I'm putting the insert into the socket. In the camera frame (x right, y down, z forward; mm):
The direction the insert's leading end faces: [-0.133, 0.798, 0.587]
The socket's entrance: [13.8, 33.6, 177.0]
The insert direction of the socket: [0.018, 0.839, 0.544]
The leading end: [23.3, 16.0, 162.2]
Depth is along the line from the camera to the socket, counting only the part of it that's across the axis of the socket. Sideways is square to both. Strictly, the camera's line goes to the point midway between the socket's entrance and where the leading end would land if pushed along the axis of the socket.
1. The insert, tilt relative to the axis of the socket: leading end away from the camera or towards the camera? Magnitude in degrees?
Away, 2°

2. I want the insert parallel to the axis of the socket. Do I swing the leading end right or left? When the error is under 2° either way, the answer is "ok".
Right

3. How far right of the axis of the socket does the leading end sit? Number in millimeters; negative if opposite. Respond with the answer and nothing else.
10.2

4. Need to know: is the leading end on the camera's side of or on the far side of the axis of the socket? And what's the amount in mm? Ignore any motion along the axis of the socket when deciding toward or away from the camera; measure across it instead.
Camera's side, 1.5 mm
